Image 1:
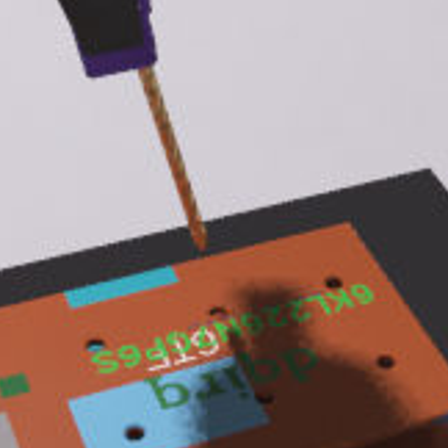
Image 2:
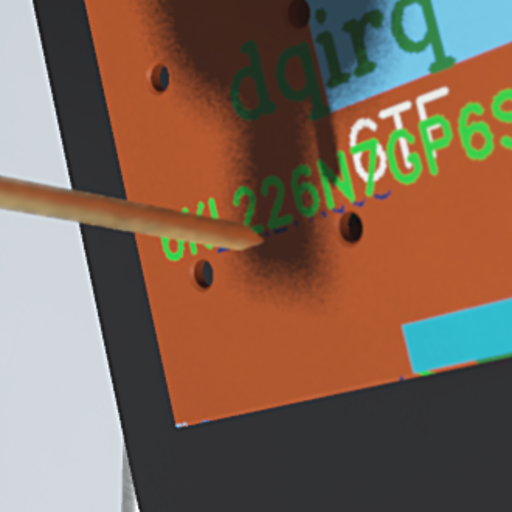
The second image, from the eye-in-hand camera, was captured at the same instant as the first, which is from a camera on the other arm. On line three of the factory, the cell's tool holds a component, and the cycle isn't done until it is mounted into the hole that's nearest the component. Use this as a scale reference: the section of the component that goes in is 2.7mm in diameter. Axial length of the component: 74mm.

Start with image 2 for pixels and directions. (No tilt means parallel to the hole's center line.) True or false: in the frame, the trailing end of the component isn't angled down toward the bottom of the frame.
True

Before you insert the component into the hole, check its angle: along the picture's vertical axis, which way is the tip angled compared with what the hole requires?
Down

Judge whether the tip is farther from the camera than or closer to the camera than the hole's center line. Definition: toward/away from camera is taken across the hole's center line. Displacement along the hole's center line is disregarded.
closer

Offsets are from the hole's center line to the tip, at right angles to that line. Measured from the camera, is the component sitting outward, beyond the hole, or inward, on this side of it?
Inward

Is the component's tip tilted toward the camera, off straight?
No.

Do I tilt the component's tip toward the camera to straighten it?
Yes.
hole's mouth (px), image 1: (218, 312)
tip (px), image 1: (204, 251)
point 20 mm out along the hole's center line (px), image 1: (215, 232)
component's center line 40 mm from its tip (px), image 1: (157, 105)
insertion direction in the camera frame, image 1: [-0.03, 0.77, 0.64]
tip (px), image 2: (261, 240)
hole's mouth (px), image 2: (348, 227)
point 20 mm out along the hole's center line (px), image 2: (215, 244)
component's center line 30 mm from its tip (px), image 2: (71, 205)
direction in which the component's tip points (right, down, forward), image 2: [0.60, 0.17, 0.78]
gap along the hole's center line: 15.7 mm
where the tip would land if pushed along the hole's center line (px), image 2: (363, 227)
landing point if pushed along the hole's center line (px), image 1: (206, 313)
